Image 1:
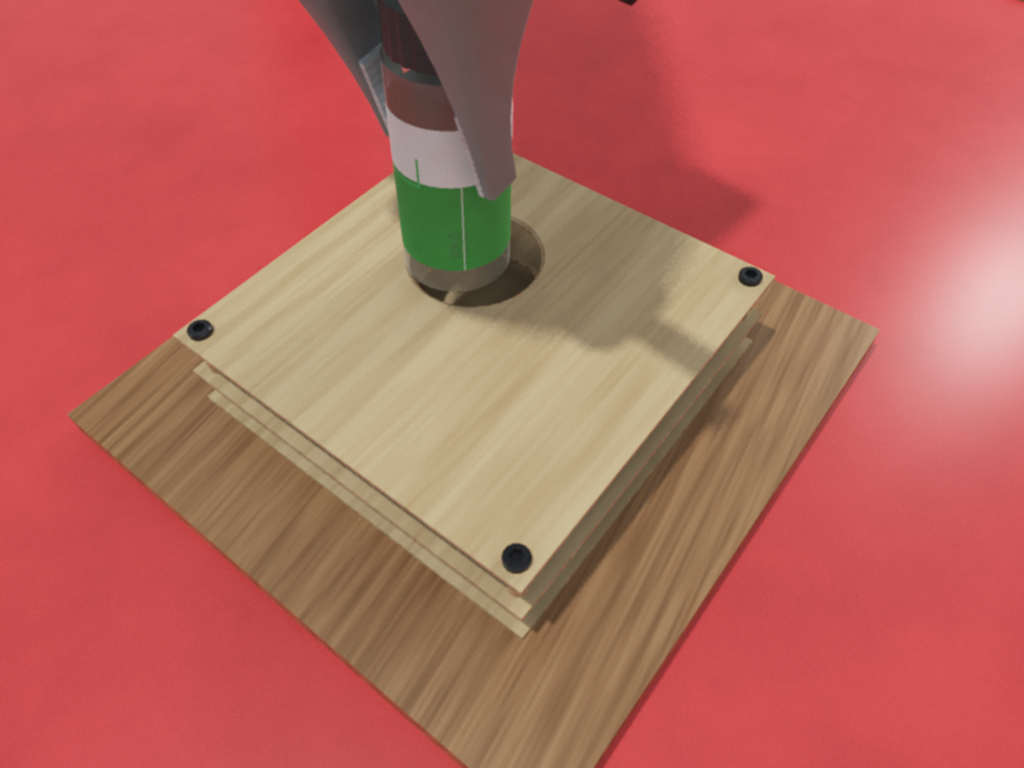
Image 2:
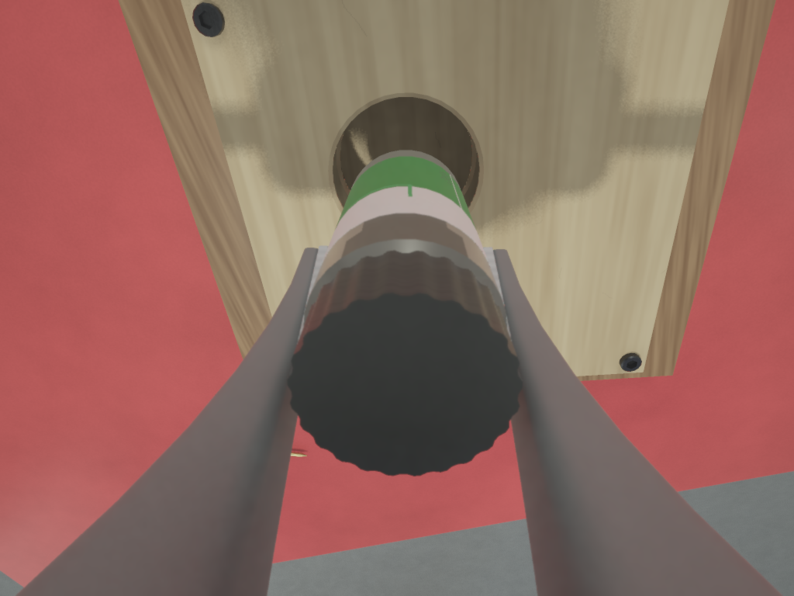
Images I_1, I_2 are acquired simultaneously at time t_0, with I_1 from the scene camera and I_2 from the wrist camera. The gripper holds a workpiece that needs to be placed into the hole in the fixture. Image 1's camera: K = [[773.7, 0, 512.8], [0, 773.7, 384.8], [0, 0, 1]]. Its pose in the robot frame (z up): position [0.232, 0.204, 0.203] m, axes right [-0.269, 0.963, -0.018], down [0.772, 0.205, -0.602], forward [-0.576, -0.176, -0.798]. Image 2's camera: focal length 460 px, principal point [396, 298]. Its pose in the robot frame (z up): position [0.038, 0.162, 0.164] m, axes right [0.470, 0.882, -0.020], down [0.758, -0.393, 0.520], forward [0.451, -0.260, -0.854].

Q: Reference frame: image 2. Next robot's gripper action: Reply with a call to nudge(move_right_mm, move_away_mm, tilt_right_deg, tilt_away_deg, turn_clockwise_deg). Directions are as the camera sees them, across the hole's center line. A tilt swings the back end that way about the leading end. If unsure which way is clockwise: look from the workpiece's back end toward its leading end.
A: nudge(0.0, -7.1, 0, 3, 0)
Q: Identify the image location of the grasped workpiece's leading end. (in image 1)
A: [457, 260]
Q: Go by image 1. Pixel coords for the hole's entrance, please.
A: [475, 256]
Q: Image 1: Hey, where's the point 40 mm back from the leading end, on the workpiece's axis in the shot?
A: [451, 141]
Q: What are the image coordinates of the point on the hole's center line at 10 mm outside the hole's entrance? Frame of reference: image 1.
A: [473, 230]
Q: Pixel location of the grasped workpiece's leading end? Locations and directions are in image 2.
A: [405, 206]
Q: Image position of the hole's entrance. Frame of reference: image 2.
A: [405, 176]
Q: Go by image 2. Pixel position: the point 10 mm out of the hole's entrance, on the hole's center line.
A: [405, 188]
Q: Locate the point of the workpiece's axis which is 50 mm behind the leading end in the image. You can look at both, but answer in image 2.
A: [405, 291]
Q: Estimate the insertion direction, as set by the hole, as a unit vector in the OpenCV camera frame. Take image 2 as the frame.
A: [0.02, -0.52, 0.85]
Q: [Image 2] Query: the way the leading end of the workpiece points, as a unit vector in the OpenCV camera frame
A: [0.02, -0.48, 0.88]
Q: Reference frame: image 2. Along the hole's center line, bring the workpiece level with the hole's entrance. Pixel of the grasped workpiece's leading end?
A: [405, 202]
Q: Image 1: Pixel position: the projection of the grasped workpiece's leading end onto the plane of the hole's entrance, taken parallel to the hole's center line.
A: [458, 268]
